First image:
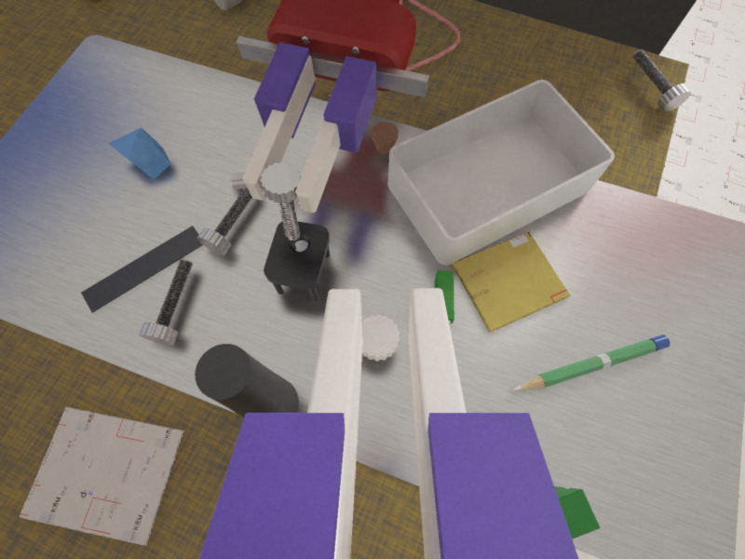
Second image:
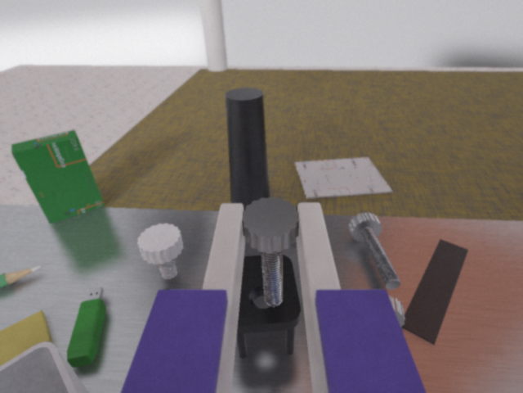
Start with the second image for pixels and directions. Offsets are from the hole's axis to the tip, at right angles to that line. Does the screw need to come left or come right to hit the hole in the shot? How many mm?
Left, 5.9 mm

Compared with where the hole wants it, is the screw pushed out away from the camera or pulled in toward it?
Pulled in

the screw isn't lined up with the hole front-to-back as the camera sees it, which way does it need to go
back, away from the camera

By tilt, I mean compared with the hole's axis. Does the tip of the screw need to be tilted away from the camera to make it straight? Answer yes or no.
no

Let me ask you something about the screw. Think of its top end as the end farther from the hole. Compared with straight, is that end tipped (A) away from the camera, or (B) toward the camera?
B
